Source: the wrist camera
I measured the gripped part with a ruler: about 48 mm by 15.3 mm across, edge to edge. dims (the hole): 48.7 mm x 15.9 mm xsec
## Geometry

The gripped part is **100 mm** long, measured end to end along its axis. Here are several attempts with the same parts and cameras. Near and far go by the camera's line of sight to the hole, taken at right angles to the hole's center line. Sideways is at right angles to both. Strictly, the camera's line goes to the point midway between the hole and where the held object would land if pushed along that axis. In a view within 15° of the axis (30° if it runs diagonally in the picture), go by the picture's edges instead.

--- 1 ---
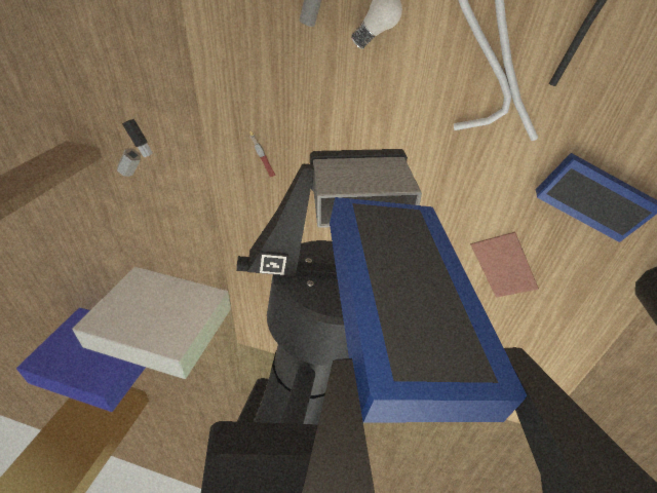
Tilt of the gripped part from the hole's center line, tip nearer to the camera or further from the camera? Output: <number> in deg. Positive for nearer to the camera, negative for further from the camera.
0
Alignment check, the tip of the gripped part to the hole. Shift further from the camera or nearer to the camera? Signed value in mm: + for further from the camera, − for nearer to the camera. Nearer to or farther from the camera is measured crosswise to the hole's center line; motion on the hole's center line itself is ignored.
4.0
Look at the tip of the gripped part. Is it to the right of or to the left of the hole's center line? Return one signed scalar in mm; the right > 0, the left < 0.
5.1
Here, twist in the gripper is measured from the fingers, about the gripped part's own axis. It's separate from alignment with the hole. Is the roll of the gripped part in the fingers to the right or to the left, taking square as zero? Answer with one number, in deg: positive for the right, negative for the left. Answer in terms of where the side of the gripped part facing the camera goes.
9
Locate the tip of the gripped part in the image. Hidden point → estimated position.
x=380, y=213
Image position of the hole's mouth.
x=368, y=210
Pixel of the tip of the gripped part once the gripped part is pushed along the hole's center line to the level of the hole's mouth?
x=376, y=201

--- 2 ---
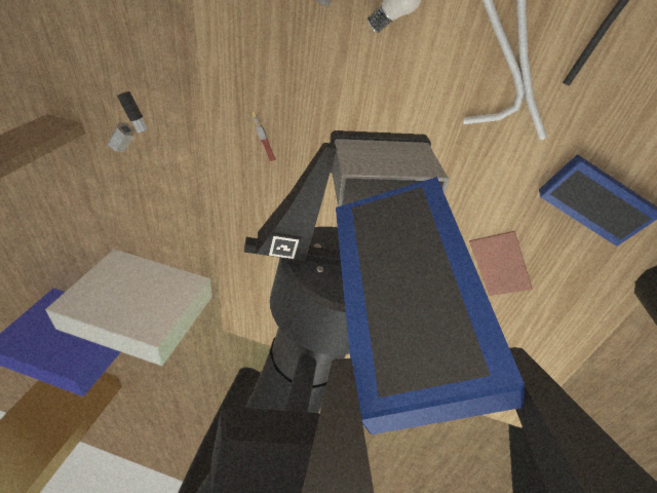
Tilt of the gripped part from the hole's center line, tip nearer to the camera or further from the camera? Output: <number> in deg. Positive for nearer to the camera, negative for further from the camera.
2
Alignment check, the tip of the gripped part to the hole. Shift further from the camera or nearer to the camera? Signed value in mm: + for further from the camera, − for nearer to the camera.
2.8
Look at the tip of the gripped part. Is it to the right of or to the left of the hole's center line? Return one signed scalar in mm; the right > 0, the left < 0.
-3.5
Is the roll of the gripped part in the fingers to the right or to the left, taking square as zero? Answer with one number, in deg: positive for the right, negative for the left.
-20
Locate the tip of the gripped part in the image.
x=388, y=203
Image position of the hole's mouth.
x=393, y=194
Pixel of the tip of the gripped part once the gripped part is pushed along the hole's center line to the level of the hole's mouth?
x=384, y=192

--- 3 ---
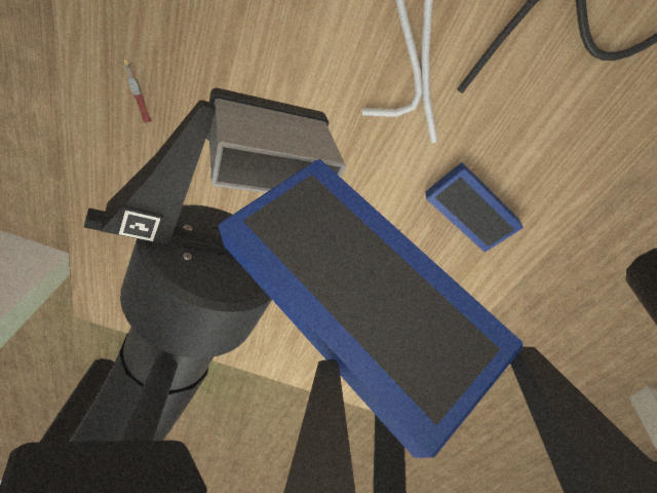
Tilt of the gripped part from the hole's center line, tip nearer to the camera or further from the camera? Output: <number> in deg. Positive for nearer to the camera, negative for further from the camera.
20
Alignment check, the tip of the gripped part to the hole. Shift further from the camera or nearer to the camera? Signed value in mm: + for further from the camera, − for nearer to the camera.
-0.2
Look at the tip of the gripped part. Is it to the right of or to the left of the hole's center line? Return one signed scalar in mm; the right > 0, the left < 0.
-6.0
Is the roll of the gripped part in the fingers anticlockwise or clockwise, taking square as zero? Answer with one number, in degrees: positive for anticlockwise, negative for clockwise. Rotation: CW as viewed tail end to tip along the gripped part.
-4
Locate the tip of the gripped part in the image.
x=270, y=199
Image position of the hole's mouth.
x=280, y=175
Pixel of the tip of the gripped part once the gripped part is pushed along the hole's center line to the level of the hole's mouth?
x=266, y=178

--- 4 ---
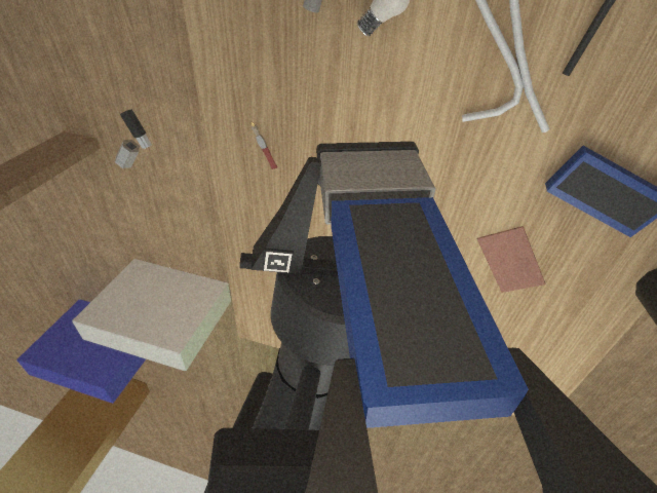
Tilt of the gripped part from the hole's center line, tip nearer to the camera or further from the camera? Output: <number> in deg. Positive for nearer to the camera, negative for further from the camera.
0
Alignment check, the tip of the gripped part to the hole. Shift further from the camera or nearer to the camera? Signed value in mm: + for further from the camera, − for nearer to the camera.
0.0
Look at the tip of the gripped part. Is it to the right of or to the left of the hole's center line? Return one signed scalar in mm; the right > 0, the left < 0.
0.0
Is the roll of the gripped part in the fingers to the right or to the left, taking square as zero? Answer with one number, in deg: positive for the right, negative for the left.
0
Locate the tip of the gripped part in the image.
x=380, y=210
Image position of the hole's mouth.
x=379, y=206
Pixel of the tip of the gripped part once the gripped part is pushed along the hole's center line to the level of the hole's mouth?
x=379, y=206
